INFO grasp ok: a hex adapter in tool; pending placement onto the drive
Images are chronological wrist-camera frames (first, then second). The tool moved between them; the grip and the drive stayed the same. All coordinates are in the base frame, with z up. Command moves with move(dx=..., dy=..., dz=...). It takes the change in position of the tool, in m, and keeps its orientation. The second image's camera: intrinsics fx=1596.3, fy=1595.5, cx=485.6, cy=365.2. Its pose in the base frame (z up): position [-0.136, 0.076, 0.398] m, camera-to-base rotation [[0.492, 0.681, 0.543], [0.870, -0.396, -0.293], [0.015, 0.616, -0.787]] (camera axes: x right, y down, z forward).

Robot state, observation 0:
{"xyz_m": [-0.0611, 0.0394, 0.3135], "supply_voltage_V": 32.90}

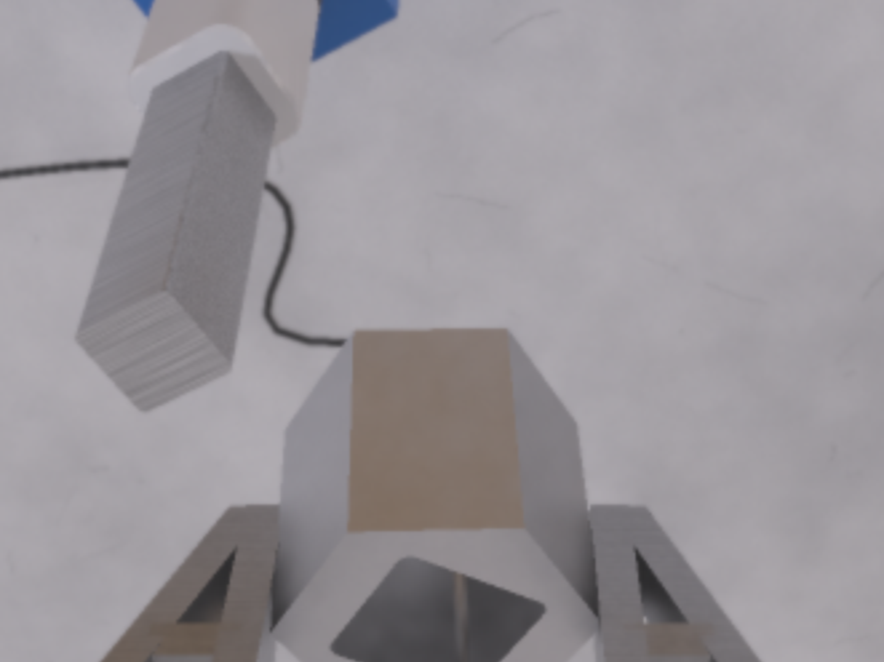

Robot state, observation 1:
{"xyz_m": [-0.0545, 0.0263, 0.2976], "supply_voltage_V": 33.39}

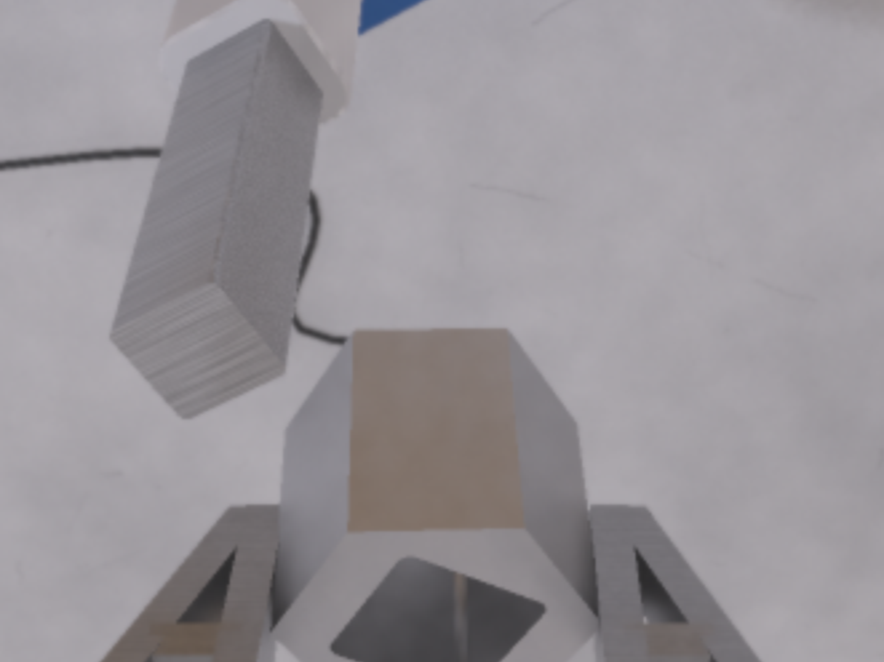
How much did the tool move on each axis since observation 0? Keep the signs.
[0.0066, -0.0131, -0.0159]
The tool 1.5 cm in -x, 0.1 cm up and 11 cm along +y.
move(dx=-0.0150, dy=0.1100, dz=0.0010)
